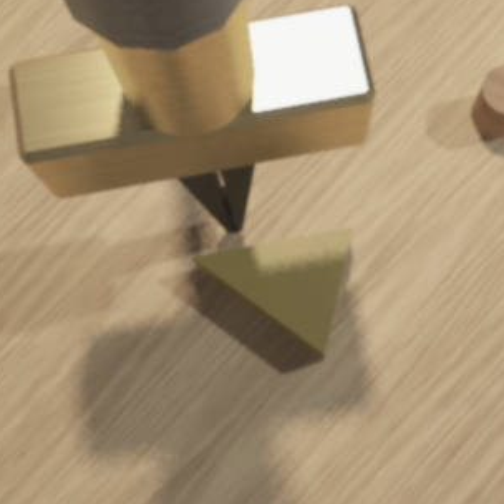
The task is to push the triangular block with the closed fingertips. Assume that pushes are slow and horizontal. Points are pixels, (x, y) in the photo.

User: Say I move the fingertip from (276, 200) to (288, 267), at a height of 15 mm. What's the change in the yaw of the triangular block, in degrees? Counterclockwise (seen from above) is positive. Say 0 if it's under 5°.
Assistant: 0
